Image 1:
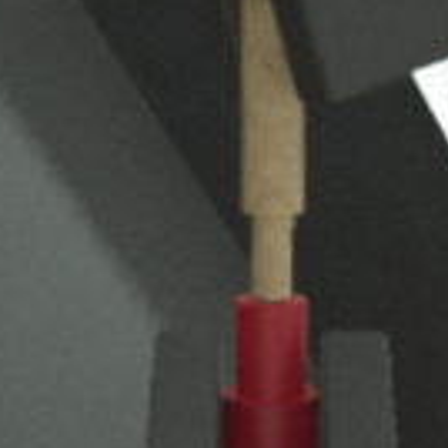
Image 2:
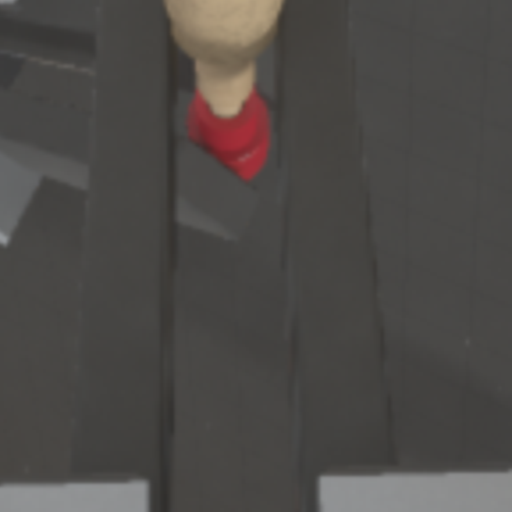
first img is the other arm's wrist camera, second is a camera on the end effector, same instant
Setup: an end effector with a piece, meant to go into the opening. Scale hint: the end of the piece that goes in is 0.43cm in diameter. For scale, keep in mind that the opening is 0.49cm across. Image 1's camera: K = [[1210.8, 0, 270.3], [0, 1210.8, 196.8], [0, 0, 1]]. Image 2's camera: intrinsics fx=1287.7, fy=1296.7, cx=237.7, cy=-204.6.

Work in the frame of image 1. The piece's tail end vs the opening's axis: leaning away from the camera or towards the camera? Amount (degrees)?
away, 1 deg
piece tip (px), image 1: (271, 297)
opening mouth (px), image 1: (270, 299)
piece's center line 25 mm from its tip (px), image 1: (273, 71)
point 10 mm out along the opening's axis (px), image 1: (270, 209)
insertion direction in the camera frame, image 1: [0.00, 1.00, 0.08]
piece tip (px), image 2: (225, 100)
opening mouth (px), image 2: (225, 99)
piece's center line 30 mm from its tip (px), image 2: (224, 27)
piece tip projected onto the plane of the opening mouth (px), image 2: (225, 100)
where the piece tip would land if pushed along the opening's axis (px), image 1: (271, 299)
